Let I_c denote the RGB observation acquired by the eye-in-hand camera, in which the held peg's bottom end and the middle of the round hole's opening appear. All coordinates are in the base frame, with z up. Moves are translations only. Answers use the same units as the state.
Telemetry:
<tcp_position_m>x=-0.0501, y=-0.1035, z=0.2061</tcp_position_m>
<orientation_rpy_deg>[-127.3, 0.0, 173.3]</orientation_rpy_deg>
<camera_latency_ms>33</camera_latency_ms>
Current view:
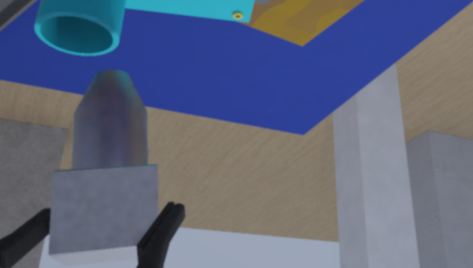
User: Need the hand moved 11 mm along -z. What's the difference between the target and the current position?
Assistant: x=0.0000, y=0.0000, z=-0.0110

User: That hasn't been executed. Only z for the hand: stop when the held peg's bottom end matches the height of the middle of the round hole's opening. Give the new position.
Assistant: x=-0.0501, y=-0.1035, z=0.1911
